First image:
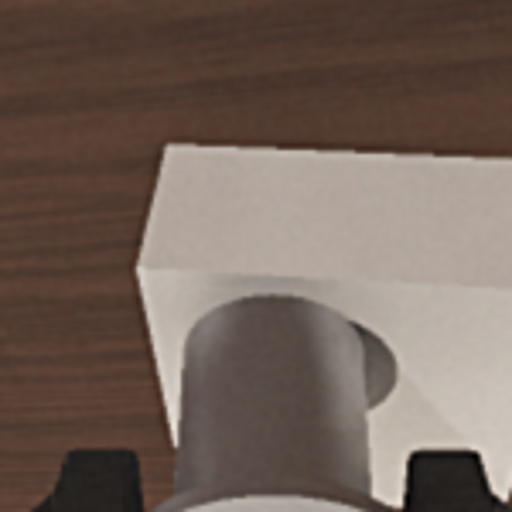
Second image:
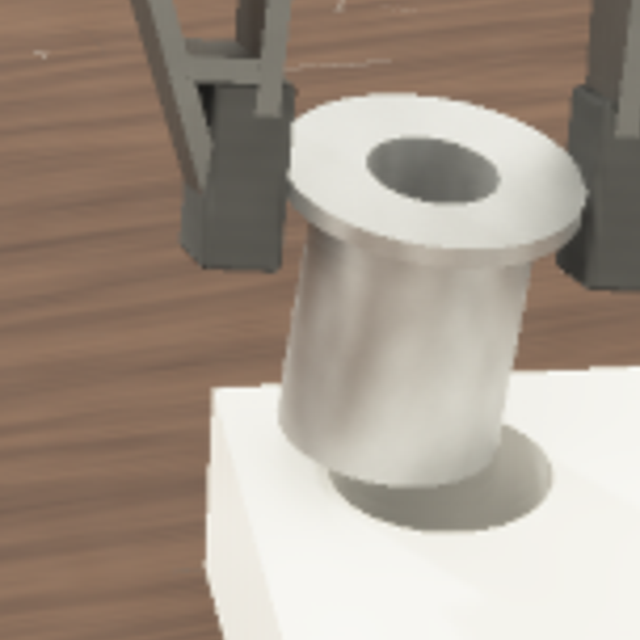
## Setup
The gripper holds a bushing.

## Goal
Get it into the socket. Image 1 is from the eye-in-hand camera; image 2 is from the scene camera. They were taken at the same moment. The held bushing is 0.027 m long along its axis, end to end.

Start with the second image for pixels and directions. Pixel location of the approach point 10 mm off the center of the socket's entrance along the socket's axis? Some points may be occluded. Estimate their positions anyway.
(446, 379)

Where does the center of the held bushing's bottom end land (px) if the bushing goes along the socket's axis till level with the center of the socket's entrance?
(386, 445)

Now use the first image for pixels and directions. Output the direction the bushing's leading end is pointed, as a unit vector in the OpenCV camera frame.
[0.00, -0.84, 0.54]

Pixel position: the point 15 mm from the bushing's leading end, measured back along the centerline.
(273, 465)

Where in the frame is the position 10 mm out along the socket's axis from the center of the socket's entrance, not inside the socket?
(303, 439)

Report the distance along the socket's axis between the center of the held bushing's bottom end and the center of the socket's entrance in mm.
2.1 mm

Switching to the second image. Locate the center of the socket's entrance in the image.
(440, 470)

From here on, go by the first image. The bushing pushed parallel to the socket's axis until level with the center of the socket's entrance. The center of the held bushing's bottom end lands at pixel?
(274, 343)

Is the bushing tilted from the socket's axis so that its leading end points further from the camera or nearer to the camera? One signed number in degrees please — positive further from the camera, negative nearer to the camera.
1

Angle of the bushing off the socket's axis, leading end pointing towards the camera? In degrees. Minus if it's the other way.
-1

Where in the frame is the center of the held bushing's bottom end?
(272, 357)

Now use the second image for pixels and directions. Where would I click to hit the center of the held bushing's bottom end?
(387, 426)

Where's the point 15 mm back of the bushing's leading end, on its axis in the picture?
(412, 288)

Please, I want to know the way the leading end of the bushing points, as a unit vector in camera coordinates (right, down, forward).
[-0.12, 0.82, 0.56]

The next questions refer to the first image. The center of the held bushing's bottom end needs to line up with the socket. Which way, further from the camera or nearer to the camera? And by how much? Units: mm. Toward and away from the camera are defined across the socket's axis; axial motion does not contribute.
4.3 mm further

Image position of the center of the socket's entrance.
(310, 371)

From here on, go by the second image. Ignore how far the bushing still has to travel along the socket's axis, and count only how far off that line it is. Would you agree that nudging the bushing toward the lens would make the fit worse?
No

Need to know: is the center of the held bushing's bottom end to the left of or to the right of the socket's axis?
Left

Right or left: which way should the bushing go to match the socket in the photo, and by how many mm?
Right, 5.2 mm

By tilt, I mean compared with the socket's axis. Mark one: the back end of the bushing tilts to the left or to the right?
right
